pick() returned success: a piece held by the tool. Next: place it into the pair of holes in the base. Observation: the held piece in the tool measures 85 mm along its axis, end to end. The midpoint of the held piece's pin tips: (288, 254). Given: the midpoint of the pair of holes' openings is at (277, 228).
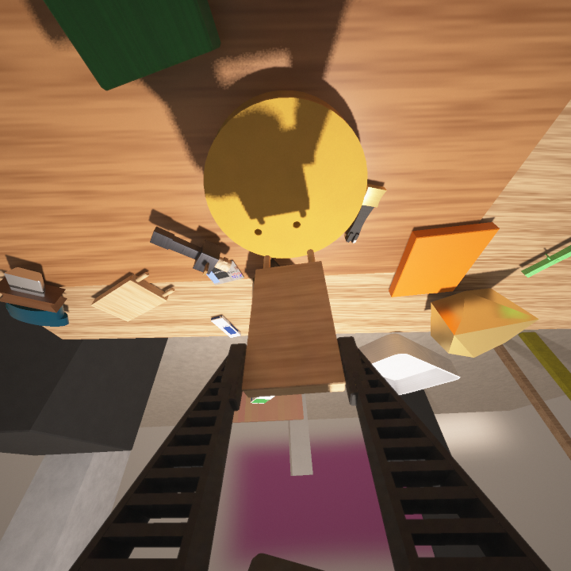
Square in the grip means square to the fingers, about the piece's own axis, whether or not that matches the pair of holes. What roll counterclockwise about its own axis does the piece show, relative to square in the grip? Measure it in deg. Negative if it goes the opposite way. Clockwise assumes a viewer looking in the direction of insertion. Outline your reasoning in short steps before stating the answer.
Across its leading end, its midline runs from (264, 257) to (313, 250)
Square in the fingers, that would run from (263, 256) to (313, 252)
So it's rolled about 4° counterclockwise
Answer: +4
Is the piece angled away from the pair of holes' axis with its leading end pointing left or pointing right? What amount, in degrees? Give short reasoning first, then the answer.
Leading end at (288, 254)
50 mm back along its center line: (291, 317)
If it were straight, that would be at (294, 320)
The difference has a component of 3.0 px left
At about 2.01 px/mm, that's 3.0 / 2.01 = 1.5 mm
Its tail end leans asin(1.5 / 50) = 2° that way, so its leading end points right
Answer: right, 2 degrees
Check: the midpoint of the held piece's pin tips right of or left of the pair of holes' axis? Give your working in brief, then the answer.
Leading end at (288, 254), pair of holes at (277, 228)
Gap along the axis ≈ 24.9 mm
Pushed straight in, it lands at (286, 231)
Its miss has a component of 9.3 px right
Scale that way ≈ 1.4 px/mm
Offset = 9.3 / 1.4 = 6.6 mm
Answer: right
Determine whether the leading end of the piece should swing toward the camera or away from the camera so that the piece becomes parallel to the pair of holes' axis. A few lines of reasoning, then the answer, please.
Leading end at (288, 254)
50 mm back along its center line: (291, 317)
If it were straight, that would be at (294, 320)
The difference has a component of 3.3 px toward the camera
At about 1.07 px/mm, that's 3.3 / 1.07 = 3.1 mm
Its tail end leans asin(3.1 / 50) = 4° that way, so its leading end points away from the camera
Answer: toward
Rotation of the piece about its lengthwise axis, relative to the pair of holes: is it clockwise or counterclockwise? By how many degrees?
clockwise, 2 degrees
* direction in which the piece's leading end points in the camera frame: [-0.01, -0.72, 0.70]
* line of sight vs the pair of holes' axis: 35 degrees
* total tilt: 4 degrees
